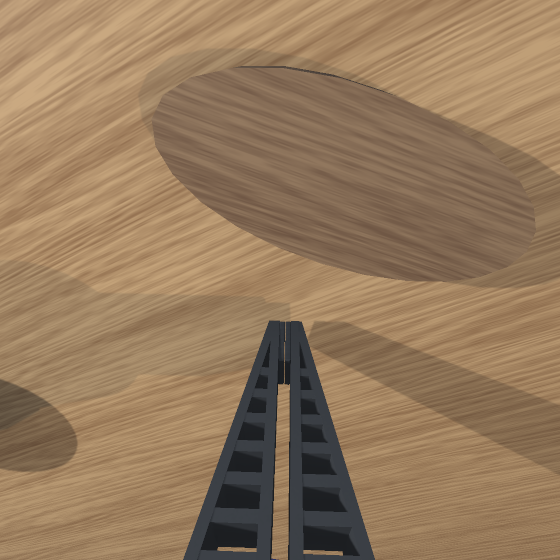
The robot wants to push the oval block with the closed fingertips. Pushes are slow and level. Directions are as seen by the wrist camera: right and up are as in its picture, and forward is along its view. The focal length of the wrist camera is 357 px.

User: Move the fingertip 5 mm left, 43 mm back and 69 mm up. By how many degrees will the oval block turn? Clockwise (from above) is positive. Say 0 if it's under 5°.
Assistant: 37

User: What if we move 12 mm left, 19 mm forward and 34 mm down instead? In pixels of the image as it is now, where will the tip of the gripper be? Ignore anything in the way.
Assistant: [259, 400]
